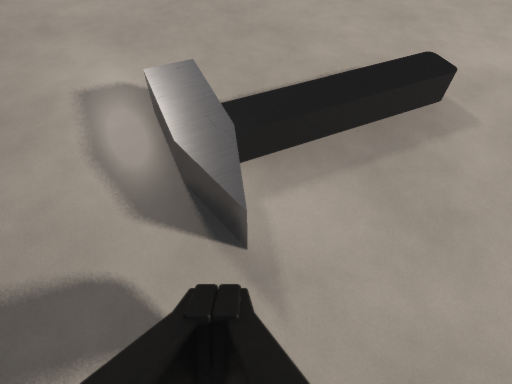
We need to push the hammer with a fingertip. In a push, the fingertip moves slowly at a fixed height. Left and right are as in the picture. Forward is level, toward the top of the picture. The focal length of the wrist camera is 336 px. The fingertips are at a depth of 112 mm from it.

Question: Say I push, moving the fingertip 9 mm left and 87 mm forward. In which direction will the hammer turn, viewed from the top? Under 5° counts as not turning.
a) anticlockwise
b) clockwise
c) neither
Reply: a

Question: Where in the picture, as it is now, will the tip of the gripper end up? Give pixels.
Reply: (212, 138)
